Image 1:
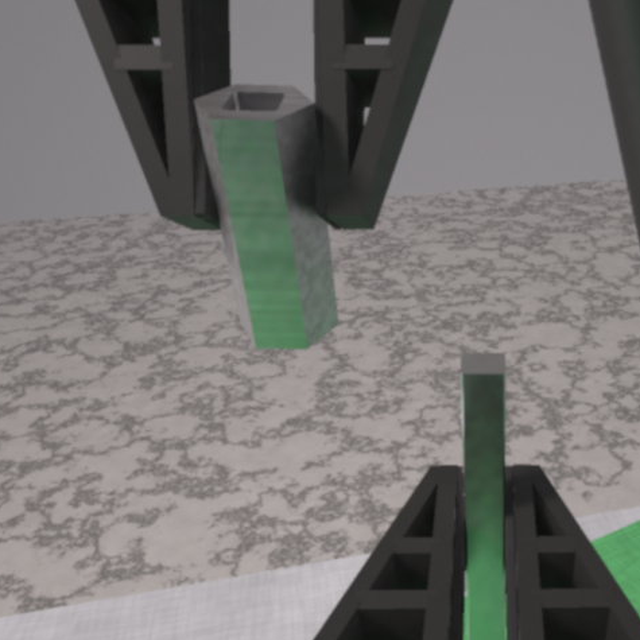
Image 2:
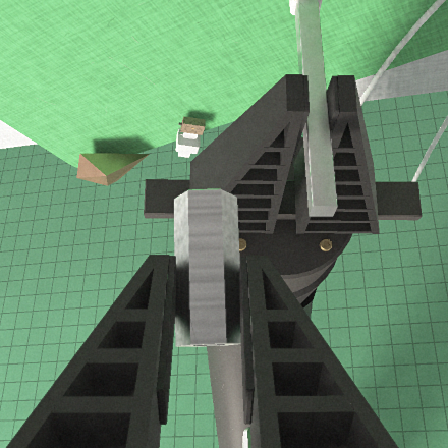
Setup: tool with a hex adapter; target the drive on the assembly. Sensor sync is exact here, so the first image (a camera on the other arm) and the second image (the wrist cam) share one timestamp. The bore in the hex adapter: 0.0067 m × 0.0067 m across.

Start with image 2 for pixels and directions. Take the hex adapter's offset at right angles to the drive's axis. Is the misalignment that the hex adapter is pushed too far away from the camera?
No
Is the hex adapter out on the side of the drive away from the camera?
No
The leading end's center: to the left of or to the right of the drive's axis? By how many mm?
left, 28.4 mm
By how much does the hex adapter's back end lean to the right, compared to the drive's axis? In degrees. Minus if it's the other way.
+1
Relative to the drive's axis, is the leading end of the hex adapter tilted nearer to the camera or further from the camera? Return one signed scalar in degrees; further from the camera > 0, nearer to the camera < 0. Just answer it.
-10
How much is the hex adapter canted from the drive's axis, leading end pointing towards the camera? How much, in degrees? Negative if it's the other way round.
+10
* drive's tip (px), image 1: (483, 363)
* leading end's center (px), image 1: (290, 325)
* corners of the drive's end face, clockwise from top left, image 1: (461, 353), (505, 352), (506, 373), (460, 373)
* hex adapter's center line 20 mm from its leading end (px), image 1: (270, 204)
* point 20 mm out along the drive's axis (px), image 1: (481, 225)
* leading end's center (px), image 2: (205, 196)
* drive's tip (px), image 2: (322, 211)
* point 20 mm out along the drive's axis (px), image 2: (329, 287)
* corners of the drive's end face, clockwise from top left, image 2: (312, 205), (337, 206), (333, 216), (308, 216)
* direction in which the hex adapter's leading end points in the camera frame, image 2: [-0.04, -0.96, 0.27]
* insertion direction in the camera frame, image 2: [-0.01, -0.90, 0.43]
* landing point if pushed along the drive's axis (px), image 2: (205, 191)
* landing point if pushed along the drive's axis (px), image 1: (291, 333)
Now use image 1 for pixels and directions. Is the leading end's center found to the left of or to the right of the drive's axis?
left
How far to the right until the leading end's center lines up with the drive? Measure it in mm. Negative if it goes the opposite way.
+27.6
